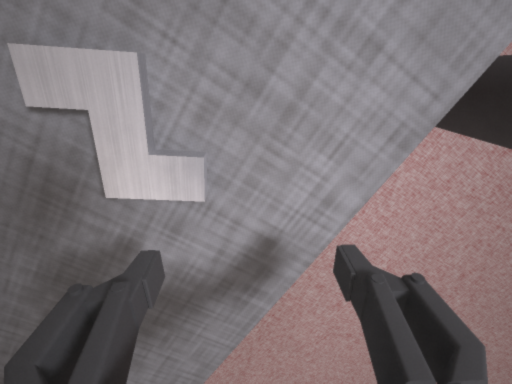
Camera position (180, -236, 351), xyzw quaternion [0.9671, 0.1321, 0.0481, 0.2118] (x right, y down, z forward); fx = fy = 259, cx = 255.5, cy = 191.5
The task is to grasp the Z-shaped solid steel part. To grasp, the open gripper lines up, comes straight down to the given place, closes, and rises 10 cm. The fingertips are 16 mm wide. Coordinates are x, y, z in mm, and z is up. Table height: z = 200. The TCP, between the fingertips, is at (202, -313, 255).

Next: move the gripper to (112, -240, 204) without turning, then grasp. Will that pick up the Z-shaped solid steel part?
No

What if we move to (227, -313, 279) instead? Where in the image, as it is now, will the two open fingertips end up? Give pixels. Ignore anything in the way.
(210, 318) and (411, 311)
